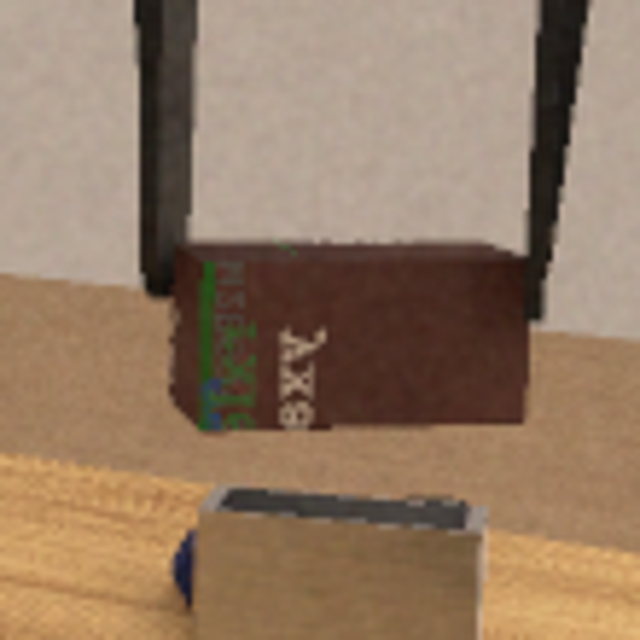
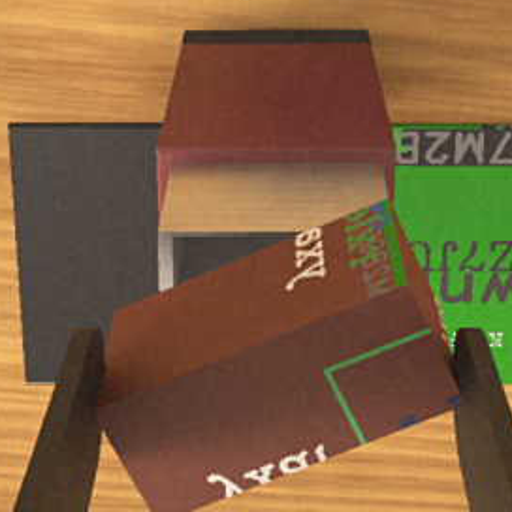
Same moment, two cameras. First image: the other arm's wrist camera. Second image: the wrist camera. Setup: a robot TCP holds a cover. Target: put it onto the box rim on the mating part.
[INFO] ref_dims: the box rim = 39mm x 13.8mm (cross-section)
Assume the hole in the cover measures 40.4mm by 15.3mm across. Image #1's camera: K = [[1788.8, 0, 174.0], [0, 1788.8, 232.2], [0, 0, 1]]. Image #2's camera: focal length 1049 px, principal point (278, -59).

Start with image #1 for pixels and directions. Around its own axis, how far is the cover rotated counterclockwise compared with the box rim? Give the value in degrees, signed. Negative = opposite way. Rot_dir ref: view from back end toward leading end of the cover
25
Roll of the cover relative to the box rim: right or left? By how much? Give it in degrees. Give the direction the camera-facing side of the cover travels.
25 degrees right
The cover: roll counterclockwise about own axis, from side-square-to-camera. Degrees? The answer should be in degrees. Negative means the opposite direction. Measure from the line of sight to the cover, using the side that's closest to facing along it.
17
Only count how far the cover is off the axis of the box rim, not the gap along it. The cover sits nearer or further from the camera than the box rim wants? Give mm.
Nearer, 2.4 mm.
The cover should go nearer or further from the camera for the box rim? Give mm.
Further, 2.4 mm.
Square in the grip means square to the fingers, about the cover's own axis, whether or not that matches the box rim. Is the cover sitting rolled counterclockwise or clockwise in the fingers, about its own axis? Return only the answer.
counterclockwise
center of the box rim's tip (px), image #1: (343, 508)
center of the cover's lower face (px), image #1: (343, 412)
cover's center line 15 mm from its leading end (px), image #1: (347, 304)
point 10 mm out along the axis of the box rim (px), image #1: (346, 438)
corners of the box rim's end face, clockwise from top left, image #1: (217, 484), (487, 507), (481, 533), (196, 509)
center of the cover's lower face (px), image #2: (277, 306)
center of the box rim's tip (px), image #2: (276, 269)
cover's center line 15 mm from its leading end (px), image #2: (278, 371)
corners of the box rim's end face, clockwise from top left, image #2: (157, 231), (395, 231), (393, 305), (160, 306)
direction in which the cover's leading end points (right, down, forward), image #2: [-0.01, -0.26, 0.97]
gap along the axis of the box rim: 14.2 mm
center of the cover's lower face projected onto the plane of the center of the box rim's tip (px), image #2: (277, 255)
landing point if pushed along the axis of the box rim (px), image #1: (340, 512)
